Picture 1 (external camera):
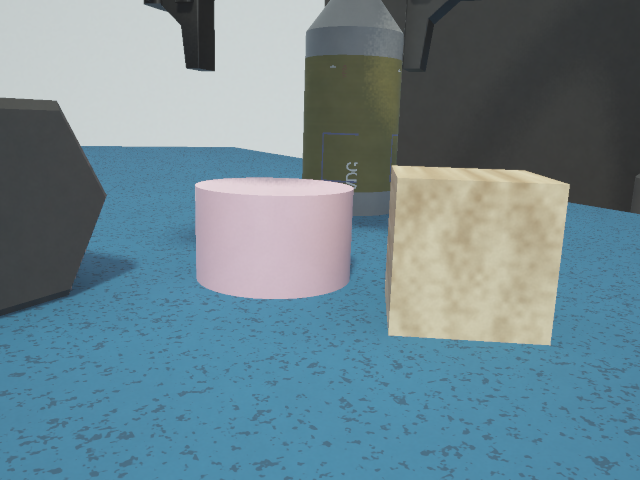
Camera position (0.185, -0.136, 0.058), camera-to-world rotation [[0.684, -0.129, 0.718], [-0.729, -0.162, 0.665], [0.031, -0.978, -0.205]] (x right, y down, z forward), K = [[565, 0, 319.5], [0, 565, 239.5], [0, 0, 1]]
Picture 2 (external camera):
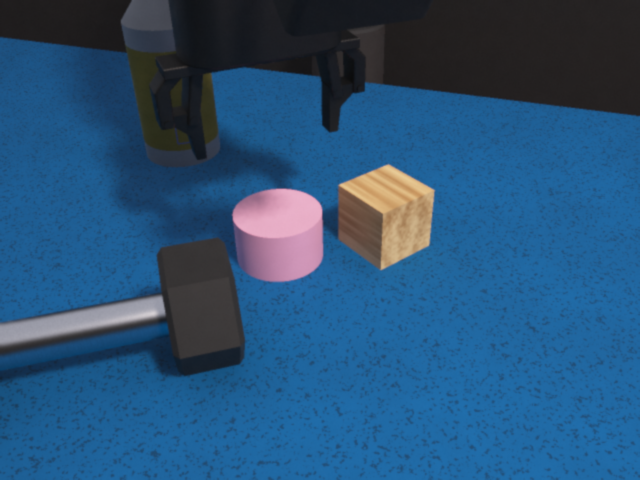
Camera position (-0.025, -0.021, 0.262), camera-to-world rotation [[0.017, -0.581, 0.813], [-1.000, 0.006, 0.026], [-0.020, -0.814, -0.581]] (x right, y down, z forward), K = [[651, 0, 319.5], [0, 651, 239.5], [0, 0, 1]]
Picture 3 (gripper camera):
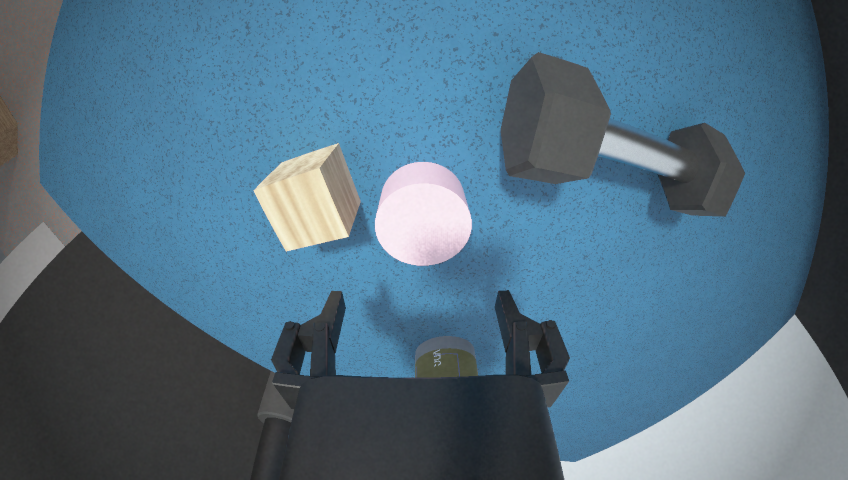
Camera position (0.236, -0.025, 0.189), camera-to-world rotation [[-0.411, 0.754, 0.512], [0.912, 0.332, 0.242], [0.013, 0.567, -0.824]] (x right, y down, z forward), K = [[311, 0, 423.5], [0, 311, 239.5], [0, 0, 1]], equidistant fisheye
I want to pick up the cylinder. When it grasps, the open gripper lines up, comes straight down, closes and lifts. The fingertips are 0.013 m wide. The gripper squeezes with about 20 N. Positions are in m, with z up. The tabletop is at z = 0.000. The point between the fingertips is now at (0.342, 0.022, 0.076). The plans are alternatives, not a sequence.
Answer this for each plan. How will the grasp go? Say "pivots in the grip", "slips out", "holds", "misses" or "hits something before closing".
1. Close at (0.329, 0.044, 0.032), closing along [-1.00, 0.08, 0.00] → slips out
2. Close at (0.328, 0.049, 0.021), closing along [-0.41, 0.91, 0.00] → hits something before closing
